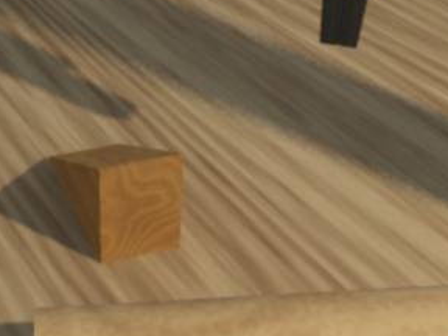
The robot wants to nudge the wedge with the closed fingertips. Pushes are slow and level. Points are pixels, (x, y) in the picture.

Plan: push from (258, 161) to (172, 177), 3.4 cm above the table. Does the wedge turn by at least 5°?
Yes
